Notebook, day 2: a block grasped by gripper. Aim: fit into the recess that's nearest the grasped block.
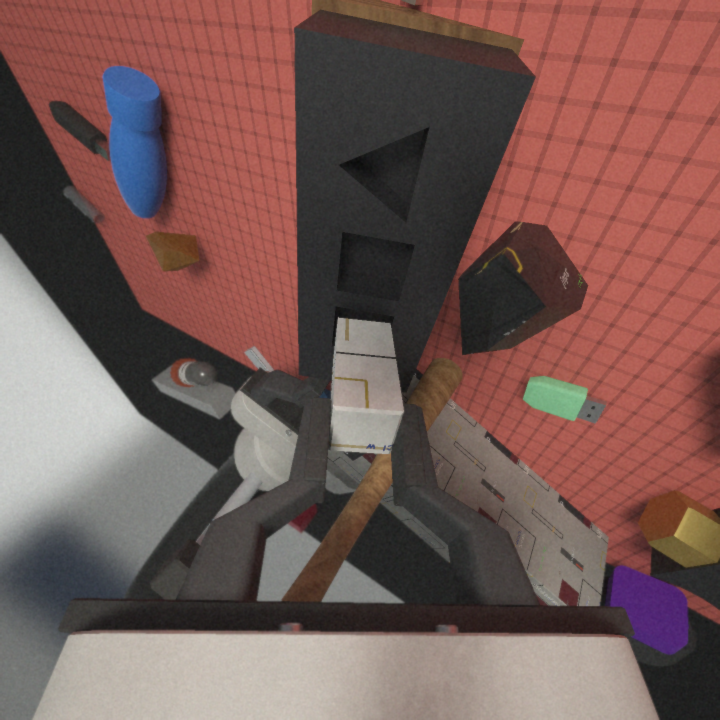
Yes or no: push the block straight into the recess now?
No. Tilt the block's rear end 6.0 degrees left and 10.7 degrees away from the camera, pivoting on its tip. Then push it straight in.

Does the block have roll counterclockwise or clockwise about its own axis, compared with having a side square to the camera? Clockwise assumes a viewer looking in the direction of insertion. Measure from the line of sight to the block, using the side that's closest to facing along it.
Clockwise

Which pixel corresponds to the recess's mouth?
[361, 332]

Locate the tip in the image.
[360, 340]

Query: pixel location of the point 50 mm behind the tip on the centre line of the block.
[363, 425]

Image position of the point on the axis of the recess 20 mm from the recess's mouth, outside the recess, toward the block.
[356, 364]

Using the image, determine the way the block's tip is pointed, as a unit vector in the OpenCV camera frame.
[-0.02, -0.65, 0.76]

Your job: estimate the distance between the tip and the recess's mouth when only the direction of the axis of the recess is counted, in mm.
5.8 mm

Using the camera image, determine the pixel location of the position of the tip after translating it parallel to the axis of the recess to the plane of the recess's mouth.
[362, 331]
